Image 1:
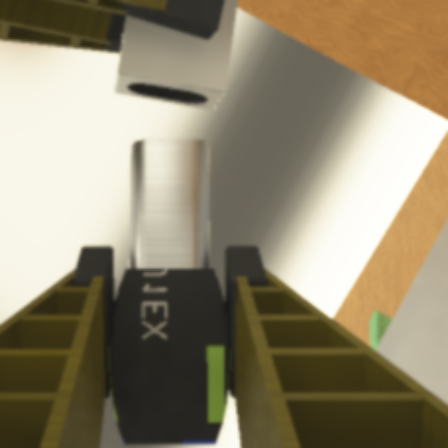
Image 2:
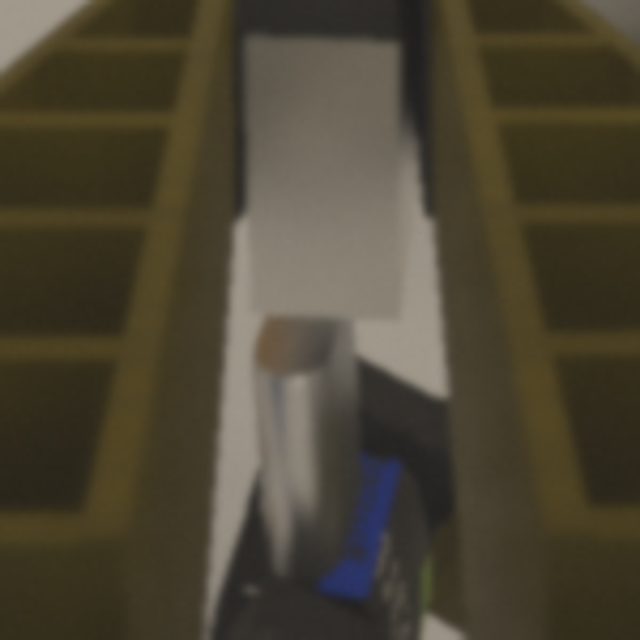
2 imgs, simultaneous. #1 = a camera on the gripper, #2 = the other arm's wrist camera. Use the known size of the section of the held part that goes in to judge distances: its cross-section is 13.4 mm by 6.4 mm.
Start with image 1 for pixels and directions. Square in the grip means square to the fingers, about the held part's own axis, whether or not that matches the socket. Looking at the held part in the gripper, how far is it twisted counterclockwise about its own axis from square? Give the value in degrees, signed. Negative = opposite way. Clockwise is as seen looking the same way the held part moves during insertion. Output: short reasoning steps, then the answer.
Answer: Across its leading end, its midline runs from (132, 143) to (206, 143)
Square in the fingers, that would run from (132, 143) to (206, 143)
So it's rolled about 0°
Answer: 0
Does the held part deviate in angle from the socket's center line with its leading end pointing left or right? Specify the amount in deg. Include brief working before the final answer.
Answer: Leading end at (169, 143)
30 mm back along its center line: (169, 323)
If it were straight, that would be at (142, 321)
The difference has a component of 27.1 px right
At about 6.16 px/mm, that's 27.1 / 6.16 = 4.4 mm
Its rear end leans asin(4.4 / 30) = 8° that way, so its leading end points left
Answer: 8 degrees left
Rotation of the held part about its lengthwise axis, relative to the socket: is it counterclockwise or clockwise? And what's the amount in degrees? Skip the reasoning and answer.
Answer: 7 degrees counterclockwise
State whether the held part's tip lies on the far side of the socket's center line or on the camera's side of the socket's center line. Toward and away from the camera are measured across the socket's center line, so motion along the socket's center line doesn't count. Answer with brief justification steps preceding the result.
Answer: Image 1: leading end at (169, 143), socket at (167, 93)
Image 2: leading end at (302, 317), socket at (338, 249)
Let g be the gap along the axis, d the offset away from image 1's camera, and s the offset to the right in image 1
s ≈ 1.6 mm
In image 1 it looks 8.3 mm out along the axis: 0.95 g + 0.31 d = 8.3
In image 2 it looks -3.0 mm across the axis (right is positive): -0.98 d + 0.2 s = -3.0
Solving: g = 7.6 mm, d = 3.4 mm
Answer: far side
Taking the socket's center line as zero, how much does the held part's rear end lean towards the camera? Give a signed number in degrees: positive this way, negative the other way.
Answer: 0
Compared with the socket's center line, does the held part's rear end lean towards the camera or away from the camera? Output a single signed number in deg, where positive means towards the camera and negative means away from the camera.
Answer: 0
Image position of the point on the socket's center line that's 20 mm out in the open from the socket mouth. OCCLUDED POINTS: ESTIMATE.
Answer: (149, 209)
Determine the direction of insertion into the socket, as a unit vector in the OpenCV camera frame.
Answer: [0.15, -0.96, 0.25]
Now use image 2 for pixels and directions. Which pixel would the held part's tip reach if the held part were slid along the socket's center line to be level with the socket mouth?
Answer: (300, 233)
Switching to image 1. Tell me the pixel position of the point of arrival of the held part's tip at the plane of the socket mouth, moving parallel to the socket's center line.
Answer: (175, 101)
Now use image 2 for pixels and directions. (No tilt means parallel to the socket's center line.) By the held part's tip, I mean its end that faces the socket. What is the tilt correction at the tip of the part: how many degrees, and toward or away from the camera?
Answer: 8° away from the camera
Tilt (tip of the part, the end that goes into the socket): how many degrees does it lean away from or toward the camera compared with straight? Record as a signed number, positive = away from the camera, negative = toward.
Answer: -8°
